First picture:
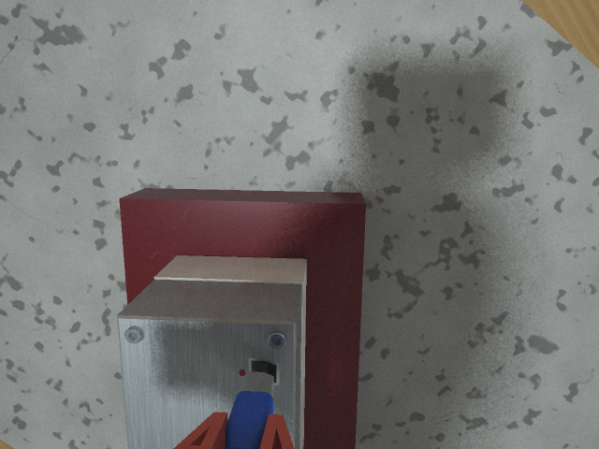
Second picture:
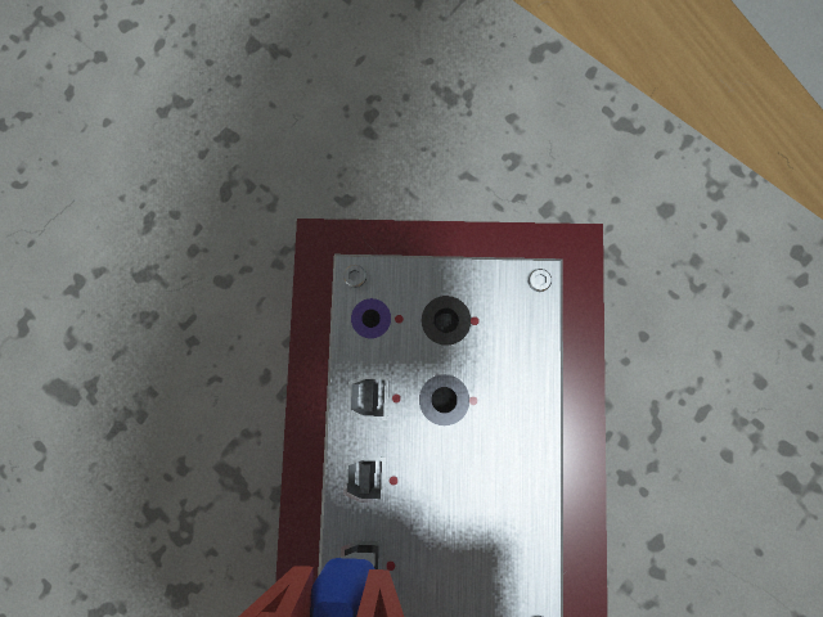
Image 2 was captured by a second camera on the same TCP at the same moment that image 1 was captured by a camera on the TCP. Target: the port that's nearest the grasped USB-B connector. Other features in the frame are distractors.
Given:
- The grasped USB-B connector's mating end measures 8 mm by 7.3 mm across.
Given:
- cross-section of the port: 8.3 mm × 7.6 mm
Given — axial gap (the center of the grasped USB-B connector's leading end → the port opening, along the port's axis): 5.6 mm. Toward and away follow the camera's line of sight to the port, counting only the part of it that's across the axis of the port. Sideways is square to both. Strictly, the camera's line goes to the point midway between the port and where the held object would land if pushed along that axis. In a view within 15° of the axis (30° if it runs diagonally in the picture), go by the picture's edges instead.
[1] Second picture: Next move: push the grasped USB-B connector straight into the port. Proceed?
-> Yes. It's lined up and straight, so push it straight in.
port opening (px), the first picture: (264, 373)
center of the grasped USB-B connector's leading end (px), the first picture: (261, 384)
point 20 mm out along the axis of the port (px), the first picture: (253, 416)
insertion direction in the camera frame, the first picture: [0.05, -0.22, 0.97]
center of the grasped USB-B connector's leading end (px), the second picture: (357, 571)
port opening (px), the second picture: (361, 564)
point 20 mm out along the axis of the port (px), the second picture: (347, 594)
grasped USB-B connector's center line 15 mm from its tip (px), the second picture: (346, 595)
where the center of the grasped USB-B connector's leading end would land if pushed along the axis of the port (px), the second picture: (360, 564)
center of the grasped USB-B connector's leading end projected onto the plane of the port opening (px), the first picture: (264, 373)
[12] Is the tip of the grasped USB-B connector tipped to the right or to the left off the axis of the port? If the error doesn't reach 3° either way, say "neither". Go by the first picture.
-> neither
